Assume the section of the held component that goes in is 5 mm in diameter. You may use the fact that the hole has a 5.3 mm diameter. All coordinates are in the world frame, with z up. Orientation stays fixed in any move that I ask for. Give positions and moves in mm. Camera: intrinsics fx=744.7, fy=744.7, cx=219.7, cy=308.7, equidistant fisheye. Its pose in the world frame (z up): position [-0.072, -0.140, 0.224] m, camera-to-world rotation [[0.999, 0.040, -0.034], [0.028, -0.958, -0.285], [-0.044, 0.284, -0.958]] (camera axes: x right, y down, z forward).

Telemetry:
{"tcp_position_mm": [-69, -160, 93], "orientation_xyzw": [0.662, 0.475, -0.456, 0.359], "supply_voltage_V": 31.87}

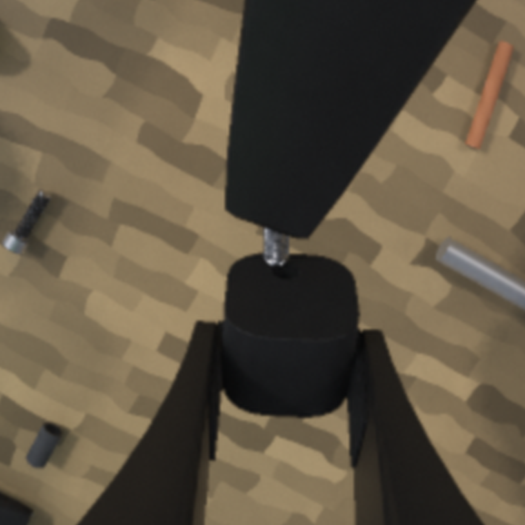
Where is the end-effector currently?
[-69, -160, 93]

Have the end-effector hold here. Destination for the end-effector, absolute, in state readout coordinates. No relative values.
[-69, -160, 93]
